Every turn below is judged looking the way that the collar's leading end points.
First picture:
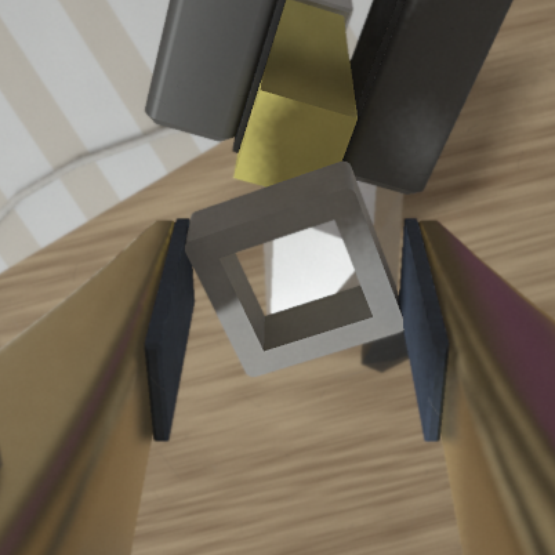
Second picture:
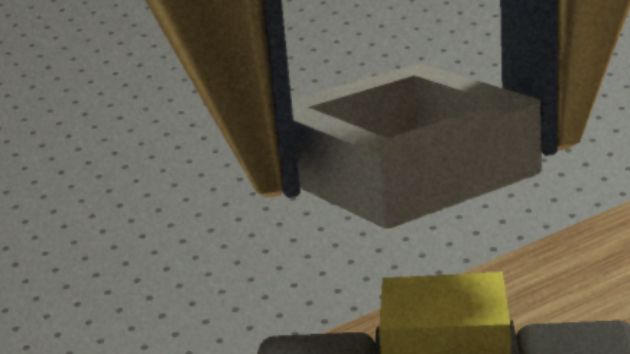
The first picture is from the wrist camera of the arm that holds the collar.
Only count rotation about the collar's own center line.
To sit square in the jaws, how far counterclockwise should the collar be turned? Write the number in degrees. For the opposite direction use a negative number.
-20.4
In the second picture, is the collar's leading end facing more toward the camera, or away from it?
Away
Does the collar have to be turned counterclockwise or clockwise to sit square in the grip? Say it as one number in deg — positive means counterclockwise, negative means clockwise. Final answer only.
-20.4
